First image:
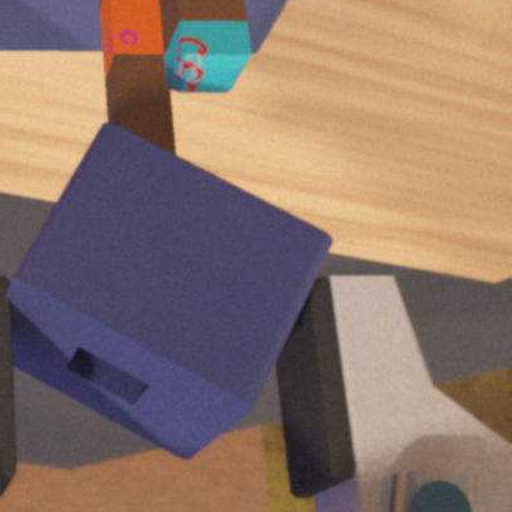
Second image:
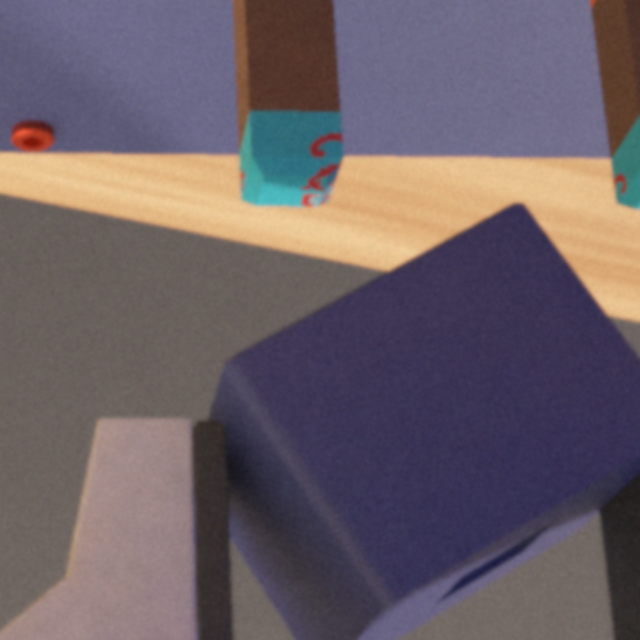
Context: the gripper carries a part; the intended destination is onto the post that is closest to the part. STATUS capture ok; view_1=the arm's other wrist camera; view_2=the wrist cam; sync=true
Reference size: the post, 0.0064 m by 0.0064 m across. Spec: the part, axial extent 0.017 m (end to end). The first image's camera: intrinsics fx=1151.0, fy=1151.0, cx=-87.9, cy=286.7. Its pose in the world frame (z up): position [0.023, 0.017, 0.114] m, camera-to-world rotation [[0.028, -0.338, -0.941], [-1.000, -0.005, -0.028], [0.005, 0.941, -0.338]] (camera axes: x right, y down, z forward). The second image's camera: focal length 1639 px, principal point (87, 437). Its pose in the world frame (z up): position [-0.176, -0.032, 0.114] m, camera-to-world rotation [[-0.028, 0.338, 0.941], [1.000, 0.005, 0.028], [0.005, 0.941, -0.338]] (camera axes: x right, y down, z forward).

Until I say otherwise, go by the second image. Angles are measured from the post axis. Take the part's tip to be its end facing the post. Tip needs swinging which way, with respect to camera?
Away from the camera.
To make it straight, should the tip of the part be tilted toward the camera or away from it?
The tip should be tilted 6° away from the camera.
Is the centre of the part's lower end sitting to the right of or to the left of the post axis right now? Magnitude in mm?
3 mm right
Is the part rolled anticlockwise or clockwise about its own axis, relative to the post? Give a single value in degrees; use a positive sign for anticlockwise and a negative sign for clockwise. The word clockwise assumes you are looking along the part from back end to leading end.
0
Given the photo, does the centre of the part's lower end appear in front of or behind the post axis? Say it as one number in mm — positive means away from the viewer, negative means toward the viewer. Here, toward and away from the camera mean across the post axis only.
-3
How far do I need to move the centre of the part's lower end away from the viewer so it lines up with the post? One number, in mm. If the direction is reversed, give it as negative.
3
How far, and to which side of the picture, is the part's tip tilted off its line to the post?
30° to the left
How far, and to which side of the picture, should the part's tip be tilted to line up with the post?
30° to the right
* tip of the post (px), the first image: (209, 81)
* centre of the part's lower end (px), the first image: (187, 225)
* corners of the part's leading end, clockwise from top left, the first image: (105, 116), (338, 235), (257, 318), (66, 217)
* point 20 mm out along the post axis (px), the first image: (229, 278)
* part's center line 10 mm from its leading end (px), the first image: (141, 312)
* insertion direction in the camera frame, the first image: [-0.01, -0.94, 0.34]
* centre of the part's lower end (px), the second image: (344, 347)
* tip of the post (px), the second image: (291, 191)
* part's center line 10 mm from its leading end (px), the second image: (430, 471)
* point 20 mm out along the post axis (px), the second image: (305, 459)
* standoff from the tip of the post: 13 mm
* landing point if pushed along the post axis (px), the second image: (332, 167)
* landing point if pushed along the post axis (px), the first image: (175, 99)
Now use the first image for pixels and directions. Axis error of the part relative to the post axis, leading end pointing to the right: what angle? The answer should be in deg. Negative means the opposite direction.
29
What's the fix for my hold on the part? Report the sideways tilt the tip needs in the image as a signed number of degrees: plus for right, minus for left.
-29°
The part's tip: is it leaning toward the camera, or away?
away
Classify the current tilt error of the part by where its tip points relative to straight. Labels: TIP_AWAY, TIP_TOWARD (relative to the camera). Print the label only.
TIP_AWAY
